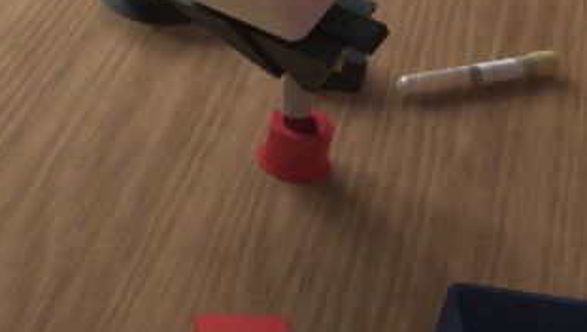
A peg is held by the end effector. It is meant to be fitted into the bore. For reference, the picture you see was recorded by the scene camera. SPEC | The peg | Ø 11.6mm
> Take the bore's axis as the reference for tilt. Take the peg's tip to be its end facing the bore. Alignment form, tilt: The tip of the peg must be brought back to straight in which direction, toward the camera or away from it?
The tip must be brought back 6.7° away from the camera.

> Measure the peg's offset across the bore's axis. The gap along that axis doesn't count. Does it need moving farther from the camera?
No.

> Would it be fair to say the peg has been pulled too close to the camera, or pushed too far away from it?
pushed

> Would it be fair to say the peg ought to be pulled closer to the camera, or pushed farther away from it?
pulled

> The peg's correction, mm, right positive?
3 mm

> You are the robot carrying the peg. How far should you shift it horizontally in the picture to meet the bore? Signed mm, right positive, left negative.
+3 mm
